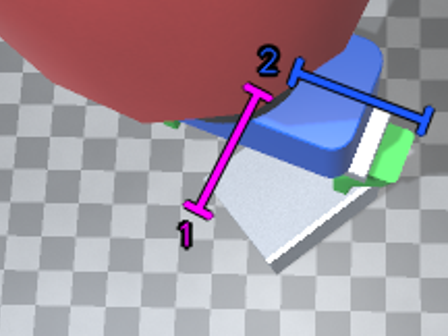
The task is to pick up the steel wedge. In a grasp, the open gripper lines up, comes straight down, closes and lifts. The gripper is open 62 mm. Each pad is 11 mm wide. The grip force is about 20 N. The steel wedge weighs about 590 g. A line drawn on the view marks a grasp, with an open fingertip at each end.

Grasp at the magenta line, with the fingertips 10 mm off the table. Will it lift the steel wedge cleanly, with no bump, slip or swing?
No
